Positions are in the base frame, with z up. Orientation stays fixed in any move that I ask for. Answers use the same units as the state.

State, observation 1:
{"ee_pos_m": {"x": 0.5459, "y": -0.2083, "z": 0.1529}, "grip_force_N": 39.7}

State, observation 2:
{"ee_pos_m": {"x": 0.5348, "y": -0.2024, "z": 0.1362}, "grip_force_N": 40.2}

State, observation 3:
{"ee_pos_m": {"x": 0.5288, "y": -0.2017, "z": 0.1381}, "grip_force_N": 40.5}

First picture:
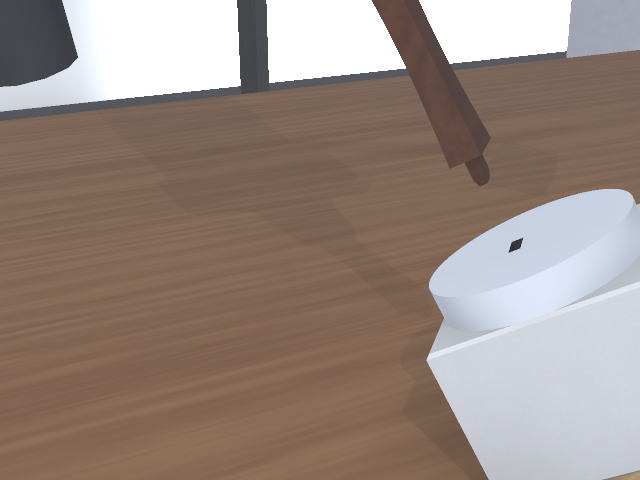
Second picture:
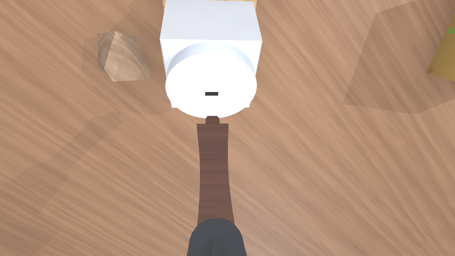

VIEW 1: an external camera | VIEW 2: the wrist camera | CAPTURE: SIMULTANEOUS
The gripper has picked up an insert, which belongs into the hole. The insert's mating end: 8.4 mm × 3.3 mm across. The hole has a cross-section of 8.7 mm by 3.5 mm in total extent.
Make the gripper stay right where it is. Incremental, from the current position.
{"x": 0.0000, "y": 0.0000, "z": 0.0000}
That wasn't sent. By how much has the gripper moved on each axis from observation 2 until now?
{"x": -0.0060, "y": 0.0007, "z": 0.0019}
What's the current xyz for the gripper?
{"x": 0.5288, "y": -0.2017, "z": 0.1381}
